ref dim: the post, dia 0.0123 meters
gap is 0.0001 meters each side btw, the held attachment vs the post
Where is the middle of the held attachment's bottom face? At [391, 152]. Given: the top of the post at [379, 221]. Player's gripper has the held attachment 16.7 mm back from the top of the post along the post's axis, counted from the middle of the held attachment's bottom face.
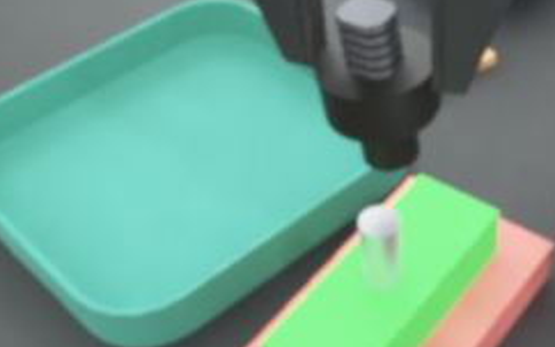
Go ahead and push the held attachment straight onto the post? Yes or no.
No. Swing the held attachment's top 5.3 deg to the right and 2.2 deg nearer to the camera, pivoting on its bottom. Shift the held attachment 0.5 cm to the left and 1.1 cm nearer to the camera. Then push it straight on.
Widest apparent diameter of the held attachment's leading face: 58 px
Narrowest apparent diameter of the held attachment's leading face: 38 px
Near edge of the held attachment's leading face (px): [392, 172]
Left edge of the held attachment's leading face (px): [362, 156]
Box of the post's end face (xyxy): [358, 206, 400, 237]
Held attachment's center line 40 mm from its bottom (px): [370, 33]
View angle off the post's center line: 42.6 deg
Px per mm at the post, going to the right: 3.5
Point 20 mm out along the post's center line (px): [376, 172]
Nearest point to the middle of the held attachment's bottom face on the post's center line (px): [376, 180]
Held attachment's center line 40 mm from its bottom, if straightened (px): [385, 36]
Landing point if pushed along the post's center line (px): [393, 193]
